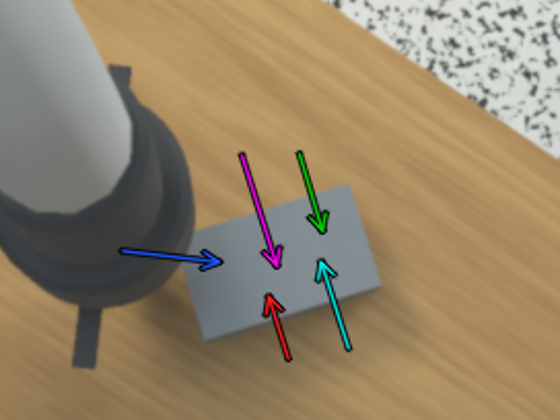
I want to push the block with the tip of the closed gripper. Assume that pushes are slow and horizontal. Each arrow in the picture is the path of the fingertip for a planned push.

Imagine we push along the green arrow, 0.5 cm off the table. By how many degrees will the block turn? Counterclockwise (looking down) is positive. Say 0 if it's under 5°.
-24
